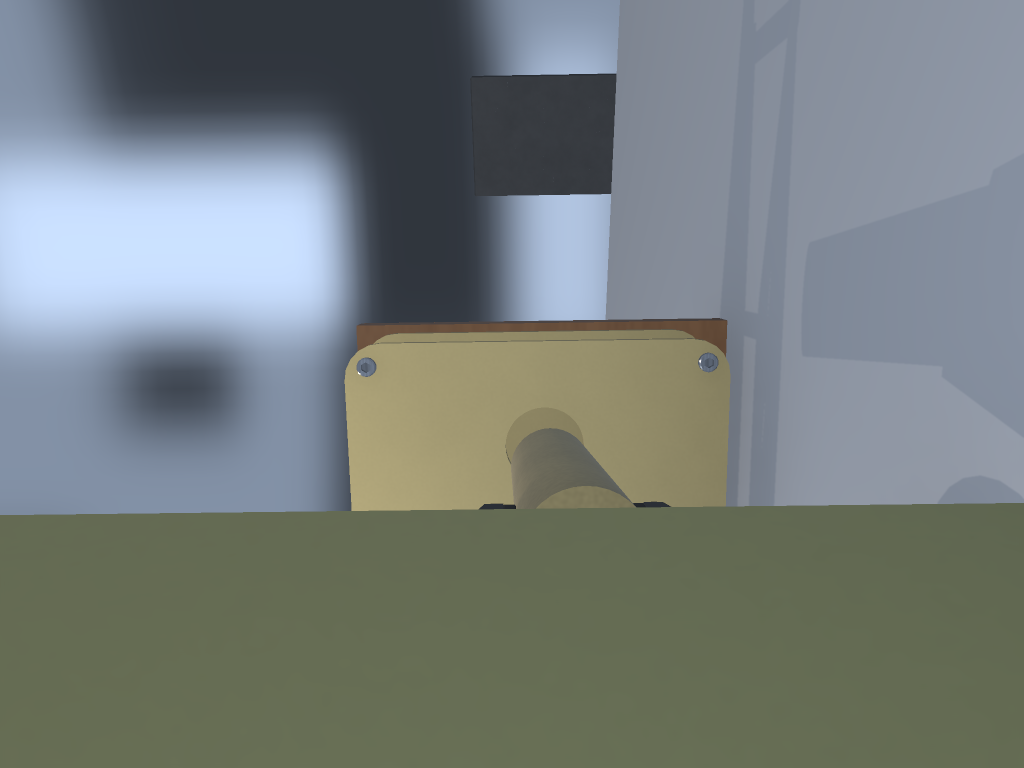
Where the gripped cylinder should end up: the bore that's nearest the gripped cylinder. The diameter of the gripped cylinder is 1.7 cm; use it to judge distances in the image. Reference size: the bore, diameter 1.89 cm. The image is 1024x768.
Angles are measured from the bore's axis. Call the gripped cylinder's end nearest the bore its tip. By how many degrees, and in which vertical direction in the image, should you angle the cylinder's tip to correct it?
7° up
